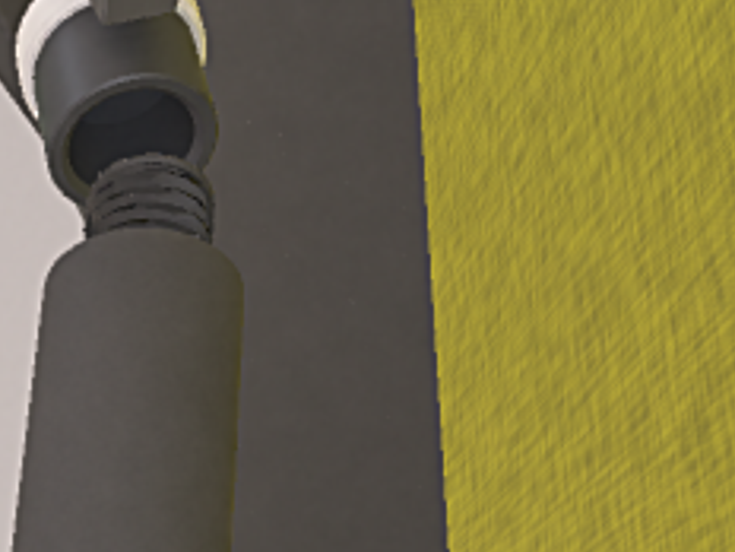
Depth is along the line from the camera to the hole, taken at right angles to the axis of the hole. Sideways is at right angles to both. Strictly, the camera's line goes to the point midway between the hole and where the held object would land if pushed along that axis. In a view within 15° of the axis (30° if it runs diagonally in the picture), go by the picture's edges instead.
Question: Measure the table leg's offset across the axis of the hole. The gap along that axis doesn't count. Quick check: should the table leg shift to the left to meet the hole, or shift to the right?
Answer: It should shift to the left.
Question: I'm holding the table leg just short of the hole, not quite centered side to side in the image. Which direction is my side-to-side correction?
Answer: Leftward.
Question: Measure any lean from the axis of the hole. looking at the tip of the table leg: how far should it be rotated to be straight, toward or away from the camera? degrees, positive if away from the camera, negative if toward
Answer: +3°
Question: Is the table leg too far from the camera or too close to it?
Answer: Too close to the camera, by 2.9 mm.
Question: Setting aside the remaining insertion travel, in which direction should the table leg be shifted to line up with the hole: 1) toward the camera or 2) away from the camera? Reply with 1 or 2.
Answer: 2
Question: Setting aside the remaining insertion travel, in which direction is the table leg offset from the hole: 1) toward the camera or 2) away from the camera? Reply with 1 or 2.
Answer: 1
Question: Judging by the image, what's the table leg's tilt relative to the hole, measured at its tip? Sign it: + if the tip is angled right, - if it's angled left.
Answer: 14°
